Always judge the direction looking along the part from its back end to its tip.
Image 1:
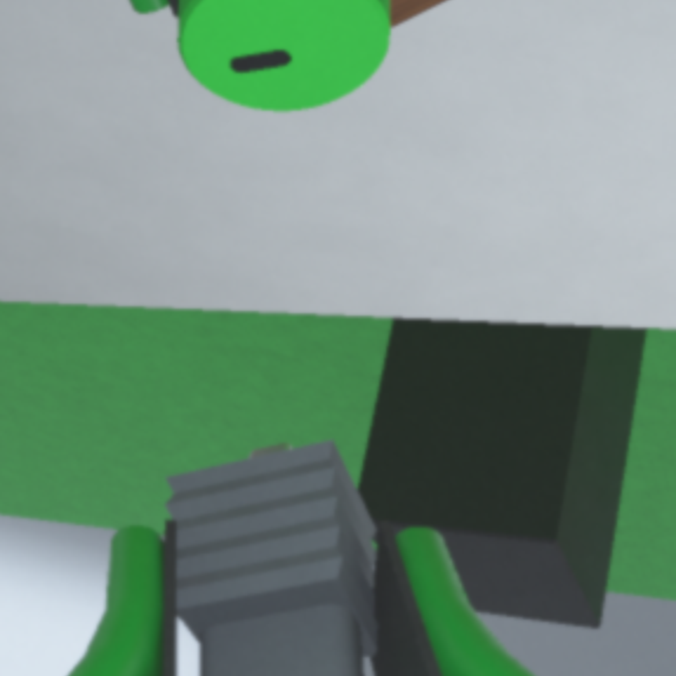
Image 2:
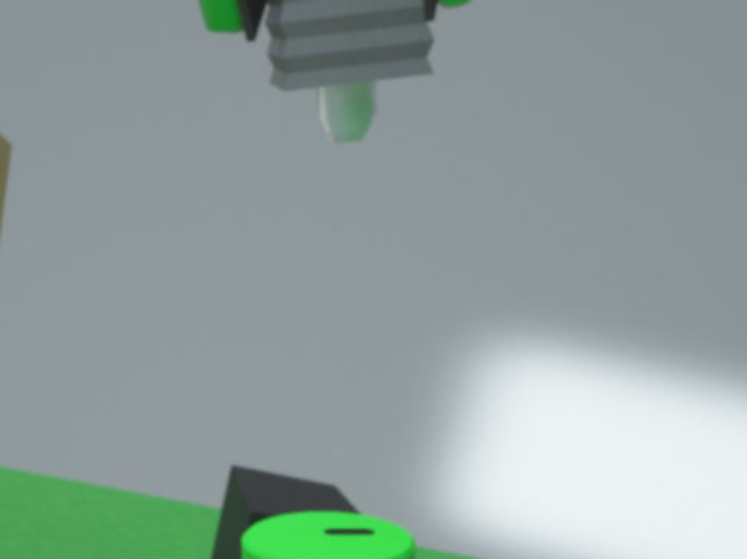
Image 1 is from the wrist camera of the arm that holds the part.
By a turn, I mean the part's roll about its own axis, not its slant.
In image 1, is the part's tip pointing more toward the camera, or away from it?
away
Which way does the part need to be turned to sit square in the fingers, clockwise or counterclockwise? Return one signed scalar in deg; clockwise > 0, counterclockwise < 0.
22.0
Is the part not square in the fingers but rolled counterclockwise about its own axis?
yes
